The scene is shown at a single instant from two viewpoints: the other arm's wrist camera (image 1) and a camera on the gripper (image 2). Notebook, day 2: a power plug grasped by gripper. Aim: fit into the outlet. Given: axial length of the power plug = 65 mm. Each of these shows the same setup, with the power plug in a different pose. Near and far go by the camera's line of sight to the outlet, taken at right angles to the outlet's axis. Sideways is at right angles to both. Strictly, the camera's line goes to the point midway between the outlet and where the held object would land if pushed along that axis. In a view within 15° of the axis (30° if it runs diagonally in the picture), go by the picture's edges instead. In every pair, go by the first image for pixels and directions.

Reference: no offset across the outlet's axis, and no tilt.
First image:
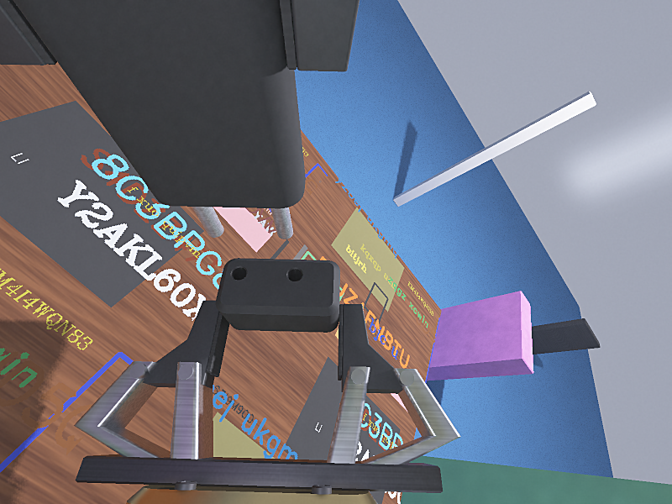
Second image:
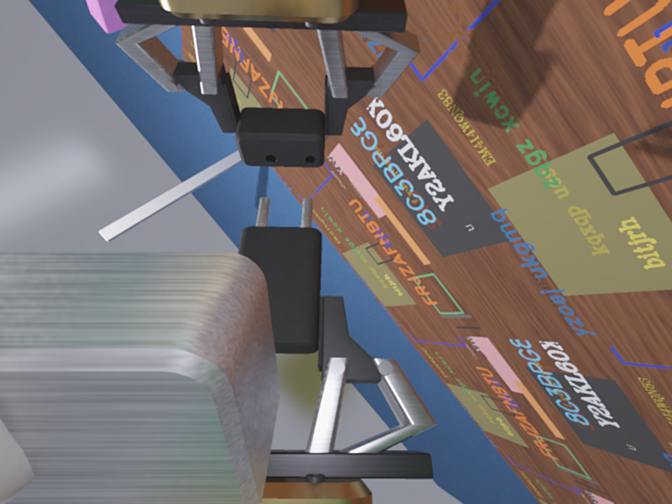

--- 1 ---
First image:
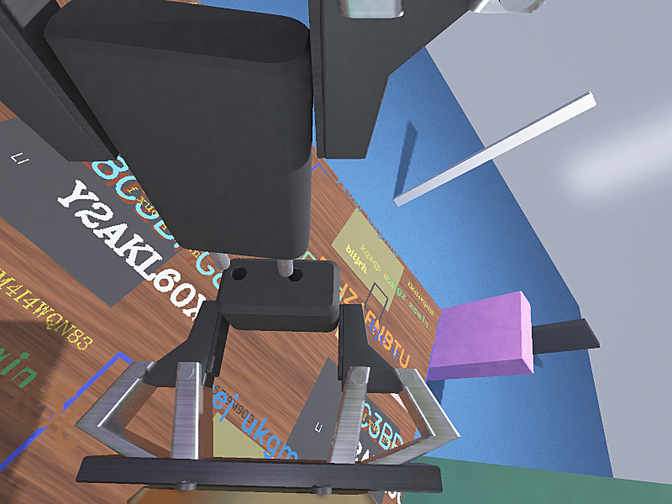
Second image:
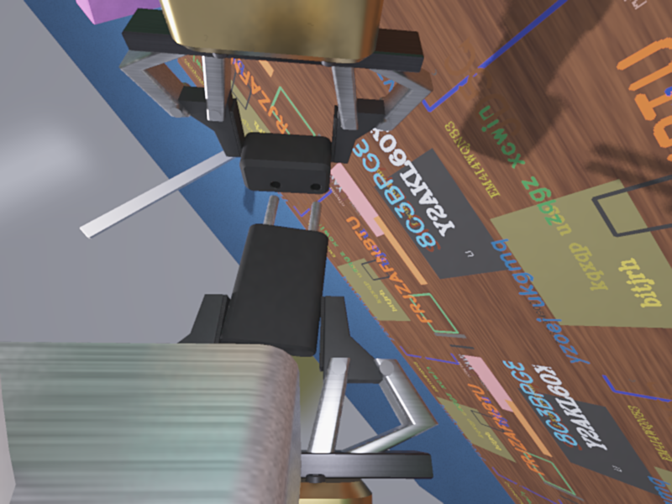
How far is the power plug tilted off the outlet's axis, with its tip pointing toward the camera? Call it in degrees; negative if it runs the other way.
-2
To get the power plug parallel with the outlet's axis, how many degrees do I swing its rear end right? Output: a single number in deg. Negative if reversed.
-4
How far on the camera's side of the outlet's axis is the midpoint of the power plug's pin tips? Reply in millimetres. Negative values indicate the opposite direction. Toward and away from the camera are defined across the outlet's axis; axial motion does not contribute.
3.0
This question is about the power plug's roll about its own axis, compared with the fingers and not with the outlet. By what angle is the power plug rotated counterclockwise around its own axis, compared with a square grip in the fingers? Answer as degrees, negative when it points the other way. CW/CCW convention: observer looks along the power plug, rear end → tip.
-6
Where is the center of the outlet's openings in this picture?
(266, 273)
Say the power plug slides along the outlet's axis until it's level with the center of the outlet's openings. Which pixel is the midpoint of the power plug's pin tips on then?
(262, 284)
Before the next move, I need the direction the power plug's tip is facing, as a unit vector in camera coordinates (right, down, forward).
[-0.08, 0.51, 0.86]

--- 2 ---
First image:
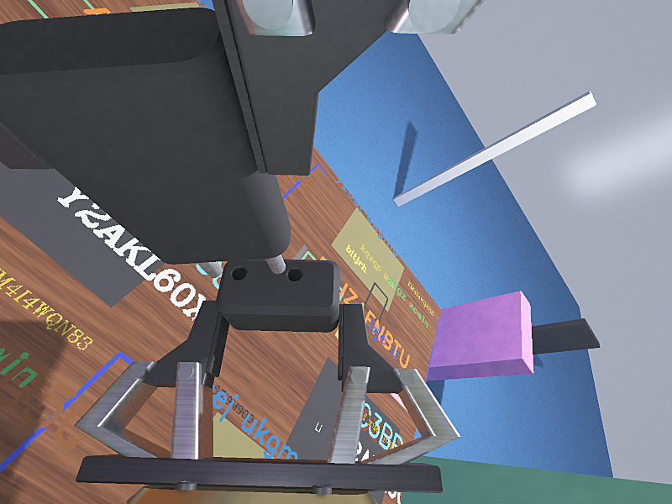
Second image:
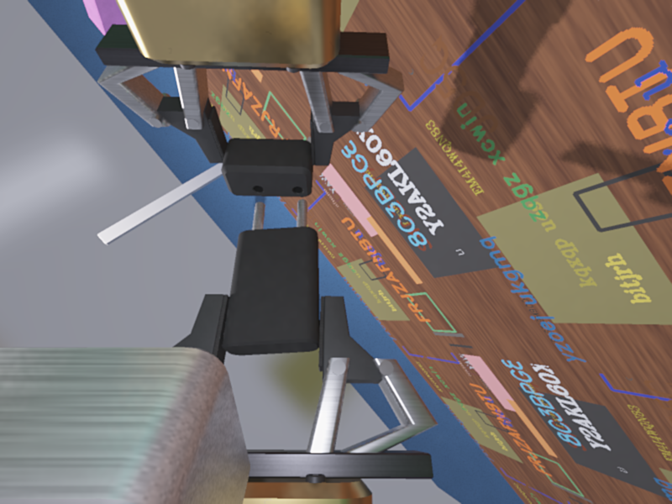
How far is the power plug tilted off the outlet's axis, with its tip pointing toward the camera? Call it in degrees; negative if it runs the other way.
-1
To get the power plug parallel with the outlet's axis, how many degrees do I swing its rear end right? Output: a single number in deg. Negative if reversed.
4
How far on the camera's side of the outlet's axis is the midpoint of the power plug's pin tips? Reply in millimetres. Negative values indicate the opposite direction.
2.6
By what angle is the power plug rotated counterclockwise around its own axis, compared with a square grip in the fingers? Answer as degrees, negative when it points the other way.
4
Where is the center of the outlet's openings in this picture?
(266, 273)
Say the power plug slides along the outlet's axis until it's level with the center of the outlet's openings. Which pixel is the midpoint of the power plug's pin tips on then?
(255, 286)
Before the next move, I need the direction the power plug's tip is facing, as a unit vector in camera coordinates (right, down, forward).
[0.04, 0.47, 0.88]
